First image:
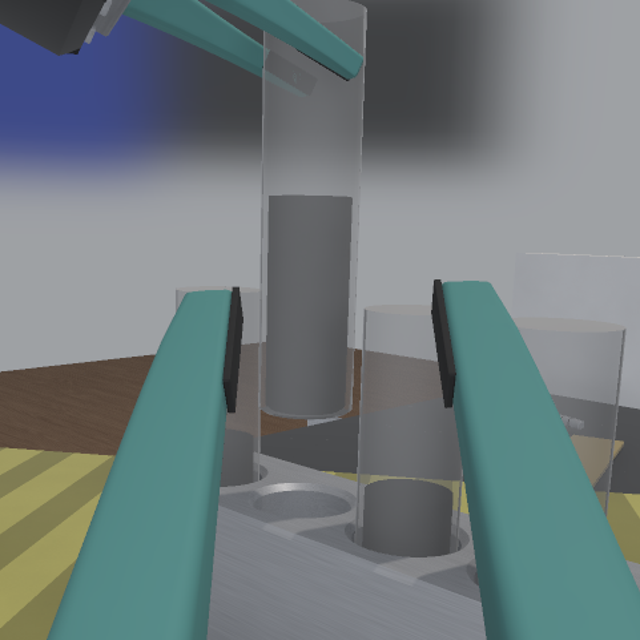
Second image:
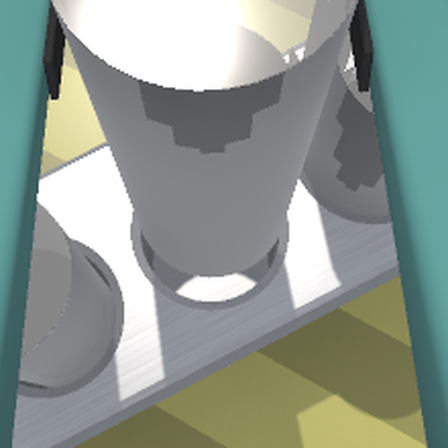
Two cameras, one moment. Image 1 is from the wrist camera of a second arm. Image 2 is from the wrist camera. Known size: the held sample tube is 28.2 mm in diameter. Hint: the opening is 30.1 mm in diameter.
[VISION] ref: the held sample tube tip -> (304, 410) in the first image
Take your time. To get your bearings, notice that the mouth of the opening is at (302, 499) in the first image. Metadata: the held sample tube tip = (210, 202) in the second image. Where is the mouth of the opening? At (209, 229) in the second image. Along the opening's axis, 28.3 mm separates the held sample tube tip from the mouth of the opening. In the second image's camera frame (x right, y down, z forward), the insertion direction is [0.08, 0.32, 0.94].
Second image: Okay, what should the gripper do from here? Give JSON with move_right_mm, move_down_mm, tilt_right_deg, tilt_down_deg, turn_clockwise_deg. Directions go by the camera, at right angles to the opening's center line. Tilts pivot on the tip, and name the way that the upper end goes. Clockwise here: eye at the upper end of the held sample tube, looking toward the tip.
{"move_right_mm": -0.4, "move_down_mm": -0.1, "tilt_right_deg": 0, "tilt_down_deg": 0, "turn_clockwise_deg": 0}
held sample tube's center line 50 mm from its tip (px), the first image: (309, 241)
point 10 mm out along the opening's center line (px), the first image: (303, 468)
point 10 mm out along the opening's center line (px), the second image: (209, 220)
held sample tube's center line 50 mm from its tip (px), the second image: (208, 131)
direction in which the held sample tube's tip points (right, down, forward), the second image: [0.09, 0.32, 0.94]
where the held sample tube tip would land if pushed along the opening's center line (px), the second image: (211, 229)
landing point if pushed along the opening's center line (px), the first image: (302, 499)
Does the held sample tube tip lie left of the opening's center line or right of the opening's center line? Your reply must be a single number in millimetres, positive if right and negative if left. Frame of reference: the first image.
0.1
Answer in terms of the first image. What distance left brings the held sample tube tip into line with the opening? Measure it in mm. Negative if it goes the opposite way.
0.1
